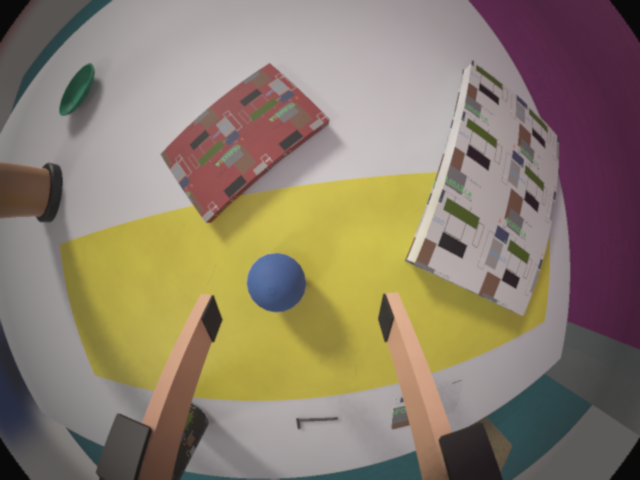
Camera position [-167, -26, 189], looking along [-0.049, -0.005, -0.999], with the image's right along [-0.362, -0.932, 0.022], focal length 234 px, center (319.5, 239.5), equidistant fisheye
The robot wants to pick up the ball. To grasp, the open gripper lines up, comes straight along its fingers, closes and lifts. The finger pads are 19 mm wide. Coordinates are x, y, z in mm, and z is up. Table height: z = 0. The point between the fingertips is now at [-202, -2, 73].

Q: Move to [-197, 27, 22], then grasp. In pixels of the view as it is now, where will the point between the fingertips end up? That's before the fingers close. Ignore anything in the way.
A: [263, 294]

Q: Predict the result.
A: It's held firmly, and lifts cleanly.
